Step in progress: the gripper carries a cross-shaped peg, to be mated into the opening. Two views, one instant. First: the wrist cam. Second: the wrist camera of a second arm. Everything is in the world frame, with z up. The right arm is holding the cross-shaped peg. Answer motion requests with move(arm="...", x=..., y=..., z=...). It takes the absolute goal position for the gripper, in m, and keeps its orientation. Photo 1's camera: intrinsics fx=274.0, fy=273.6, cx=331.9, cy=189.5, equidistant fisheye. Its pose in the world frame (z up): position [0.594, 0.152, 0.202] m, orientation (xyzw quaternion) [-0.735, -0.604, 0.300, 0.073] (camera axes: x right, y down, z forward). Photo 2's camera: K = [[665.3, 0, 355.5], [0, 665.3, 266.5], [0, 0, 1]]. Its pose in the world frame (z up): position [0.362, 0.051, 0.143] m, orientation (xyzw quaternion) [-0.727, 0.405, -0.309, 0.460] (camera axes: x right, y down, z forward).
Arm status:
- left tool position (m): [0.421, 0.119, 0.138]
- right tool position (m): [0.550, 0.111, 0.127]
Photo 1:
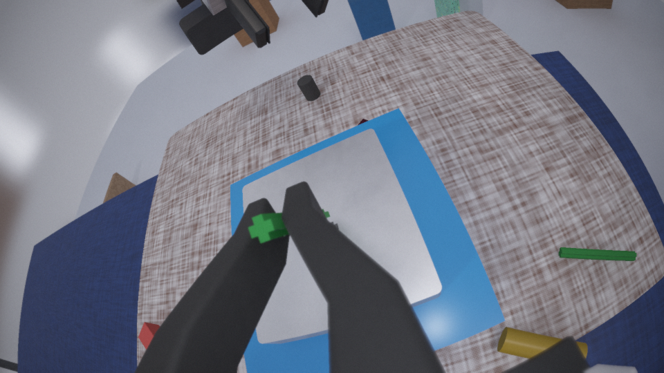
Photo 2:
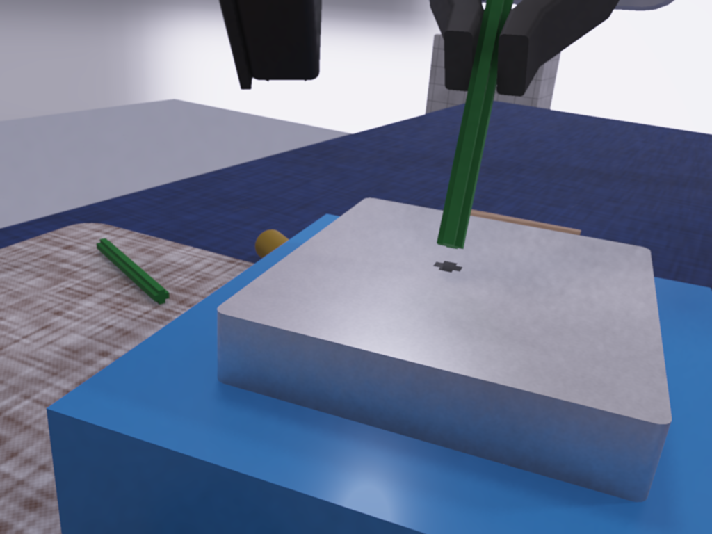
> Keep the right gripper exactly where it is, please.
move(arm="right", x=0.550, y=0.111, z=0.127)
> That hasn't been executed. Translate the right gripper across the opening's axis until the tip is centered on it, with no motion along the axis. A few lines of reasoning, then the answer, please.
Now at [0.550, 0.111, 0.127]
Move by [0.005, 0.001, 0.000]
x: 0.550 + 0.005 = 0.555
y: 0.111 + 0.001 = 0.112
z: 0.127 + 0.000 = 0.127
Answer: move(arm="right", x=0.555, y=0.112, z=0.127)
